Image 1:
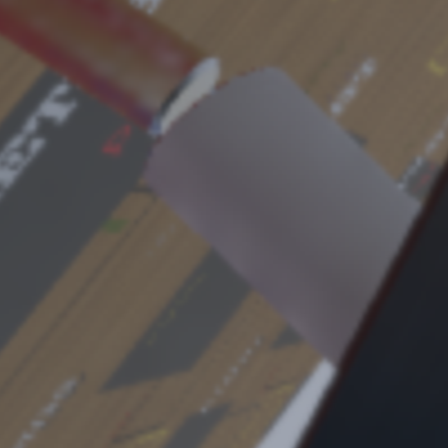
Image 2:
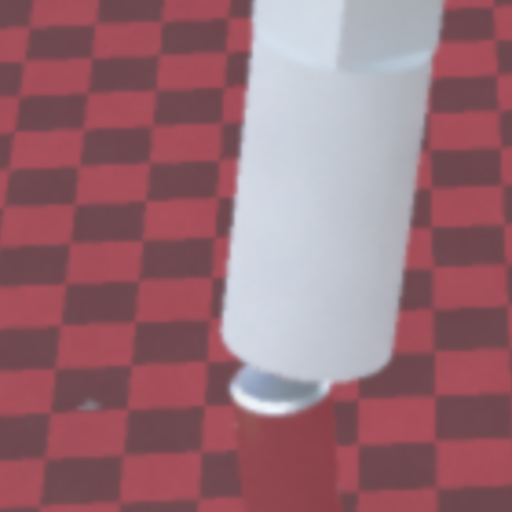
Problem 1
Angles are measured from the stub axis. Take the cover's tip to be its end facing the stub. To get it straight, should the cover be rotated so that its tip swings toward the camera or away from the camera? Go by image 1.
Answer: Toward the camera

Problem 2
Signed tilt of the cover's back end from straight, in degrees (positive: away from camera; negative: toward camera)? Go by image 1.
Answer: -8°

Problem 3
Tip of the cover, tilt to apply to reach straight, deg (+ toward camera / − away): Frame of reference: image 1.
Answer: 8°

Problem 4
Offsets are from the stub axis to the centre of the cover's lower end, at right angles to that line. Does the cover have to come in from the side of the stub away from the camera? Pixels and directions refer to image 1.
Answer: No

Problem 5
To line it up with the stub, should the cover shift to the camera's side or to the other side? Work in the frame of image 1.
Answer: the other side

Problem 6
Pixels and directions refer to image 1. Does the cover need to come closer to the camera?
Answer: No.

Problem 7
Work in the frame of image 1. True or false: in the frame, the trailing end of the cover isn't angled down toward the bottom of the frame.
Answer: False

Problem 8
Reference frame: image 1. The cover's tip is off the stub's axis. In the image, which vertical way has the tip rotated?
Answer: Up

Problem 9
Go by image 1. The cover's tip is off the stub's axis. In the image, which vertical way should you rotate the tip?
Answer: Down
